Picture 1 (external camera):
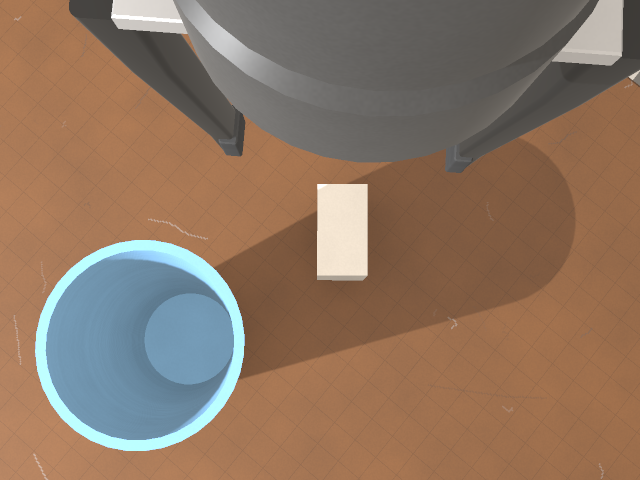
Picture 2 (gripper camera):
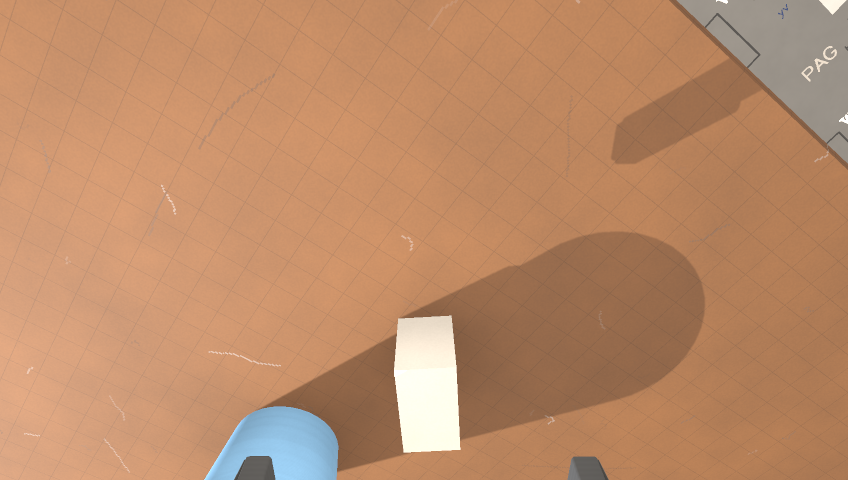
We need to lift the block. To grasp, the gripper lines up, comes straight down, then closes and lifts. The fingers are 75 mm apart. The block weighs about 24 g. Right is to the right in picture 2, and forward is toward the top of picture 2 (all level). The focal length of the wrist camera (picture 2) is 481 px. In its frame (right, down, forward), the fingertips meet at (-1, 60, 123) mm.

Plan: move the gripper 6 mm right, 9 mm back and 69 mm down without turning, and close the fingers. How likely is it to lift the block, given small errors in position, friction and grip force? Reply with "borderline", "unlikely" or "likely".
likely

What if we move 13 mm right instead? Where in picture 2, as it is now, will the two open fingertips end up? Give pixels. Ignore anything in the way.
(326, 474) and (618, 474)

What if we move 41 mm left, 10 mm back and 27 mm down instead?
(174, 423) and (412, 423)
